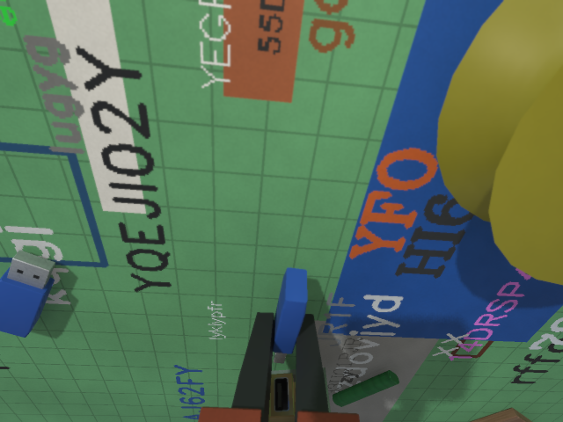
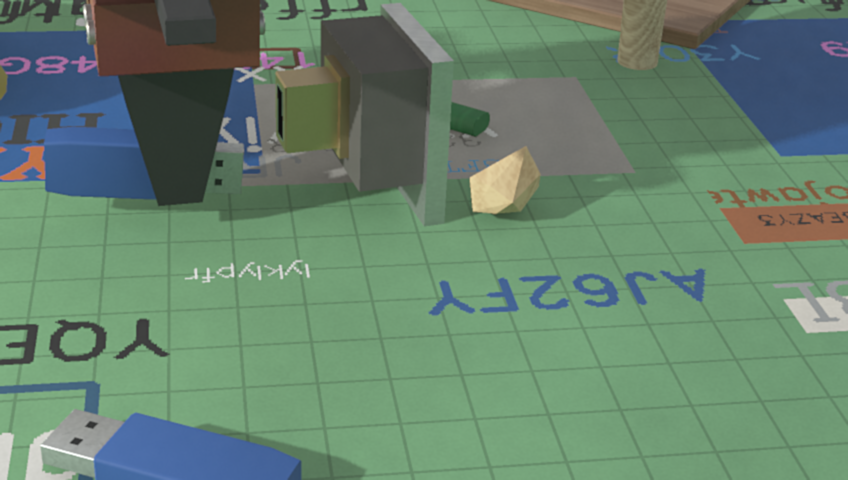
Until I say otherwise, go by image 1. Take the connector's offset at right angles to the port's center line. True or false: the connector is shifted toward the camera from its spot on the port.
False

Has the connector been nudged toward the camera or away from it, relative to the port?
Away from it

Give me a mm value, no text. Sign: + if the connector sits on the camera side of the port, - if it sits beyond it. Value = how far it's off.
-14.0

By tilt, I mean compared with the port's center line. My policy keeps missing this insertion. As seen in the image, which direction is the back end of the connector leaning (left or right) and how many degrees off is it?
Right, 11 degrees

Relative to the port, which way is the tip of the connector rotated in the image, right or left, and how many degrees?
Left, 11 degrees

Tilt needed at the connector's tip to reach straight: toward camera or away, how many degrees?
Toward, 6°

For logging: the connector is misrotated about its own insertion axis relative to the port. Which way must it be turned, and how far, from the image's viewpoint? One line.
counterclockwise 4 degrees

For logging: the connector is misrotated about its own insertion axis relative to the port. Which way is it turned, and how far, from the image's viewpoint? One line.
clockwise 4 degrees
